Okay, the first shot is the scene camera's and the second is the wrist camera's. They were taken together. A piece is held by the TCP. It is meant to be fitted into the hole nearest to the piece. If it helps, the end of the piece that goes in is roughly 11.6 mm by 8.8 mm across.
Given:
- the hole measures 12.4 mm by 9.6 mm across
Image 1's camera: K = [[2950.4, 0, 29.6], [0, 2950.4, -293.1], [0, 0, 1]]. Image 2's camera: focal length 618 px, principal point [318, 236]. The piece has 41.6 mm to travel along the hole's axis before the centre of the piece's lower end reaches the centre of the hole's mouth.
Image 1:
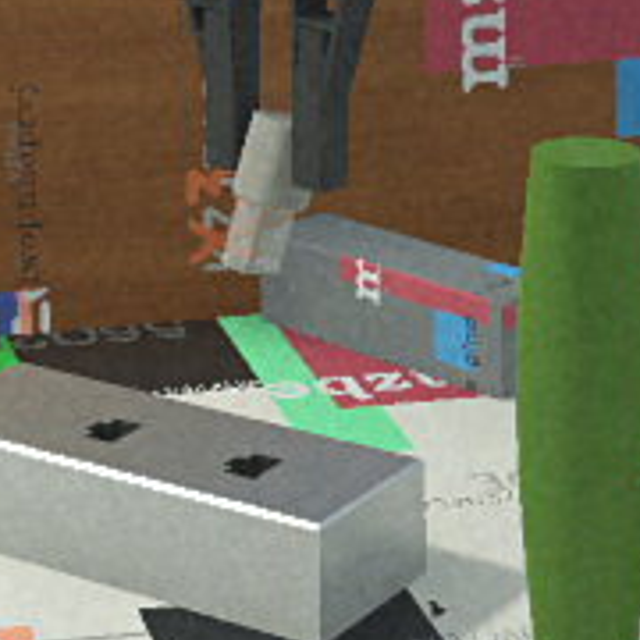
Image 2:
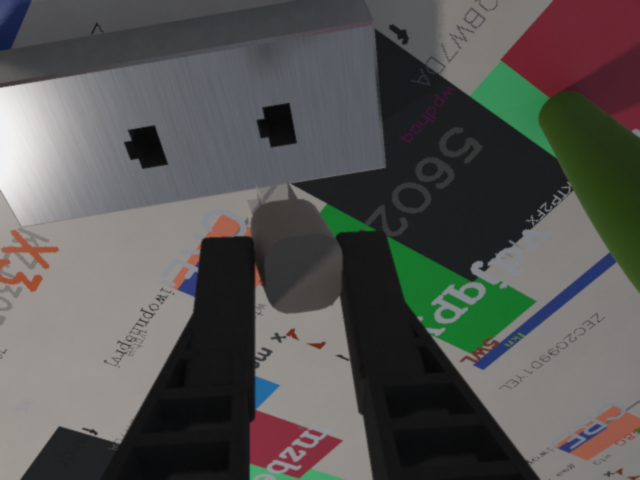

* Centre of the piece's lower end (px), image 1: [249, 269]
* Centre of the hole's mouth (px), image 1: [254, 466]
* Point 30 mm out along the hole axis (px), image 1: [252, 328]
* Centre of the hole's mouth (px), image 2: [279, 125]
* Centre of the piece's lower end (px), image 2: [273, 207]
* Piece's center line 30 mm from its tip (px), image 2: [301, 268]
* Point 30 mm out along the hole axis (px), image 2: [284, 187]
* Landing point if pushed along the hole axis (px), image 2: [269, 117]
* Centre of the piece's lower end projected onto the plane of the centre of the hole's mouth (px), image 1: [252, 459]
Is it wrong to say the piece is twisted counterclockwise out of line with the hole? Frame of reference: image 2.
Yes
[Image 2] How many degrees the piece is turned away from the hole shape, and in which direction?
9° clockwise
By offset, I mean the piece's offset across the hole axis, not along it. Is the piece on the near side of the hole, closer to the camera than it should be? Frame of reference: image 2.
Yes
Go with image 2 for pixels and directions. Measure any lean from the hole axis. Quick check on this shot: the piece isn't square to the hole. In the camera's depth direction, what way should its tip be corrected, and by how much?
Toward the camera, 15°
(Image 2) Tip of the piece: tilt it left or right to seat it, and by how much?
Right by 8°
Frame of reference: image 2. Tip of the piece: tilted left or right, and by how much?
Left by 8°
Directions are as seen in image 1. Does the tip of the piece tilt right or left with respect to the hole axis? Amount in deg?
Left, 16°
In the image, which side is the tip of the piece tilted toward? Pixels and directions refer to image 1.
Left
